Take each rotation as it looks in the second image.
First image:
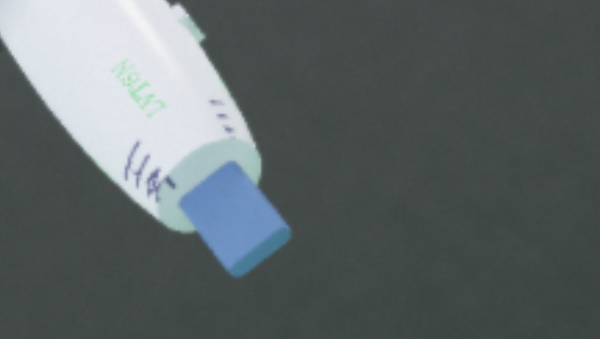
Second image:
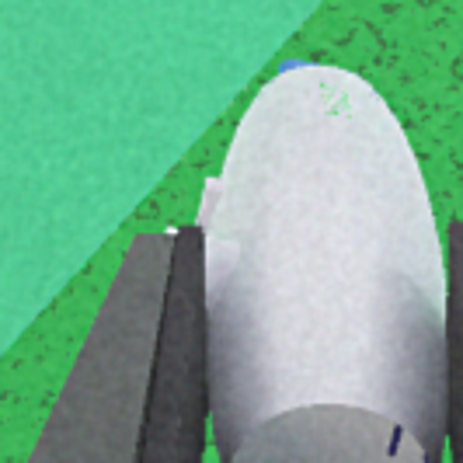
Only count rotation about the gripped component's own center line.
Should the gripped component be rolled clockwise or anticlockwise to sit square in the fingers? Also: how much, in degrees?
14.1 degrees anticlockwise

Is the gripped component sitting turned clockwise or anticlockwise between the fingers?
Clockwise

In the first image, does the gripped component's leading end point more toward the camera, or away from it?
Toward
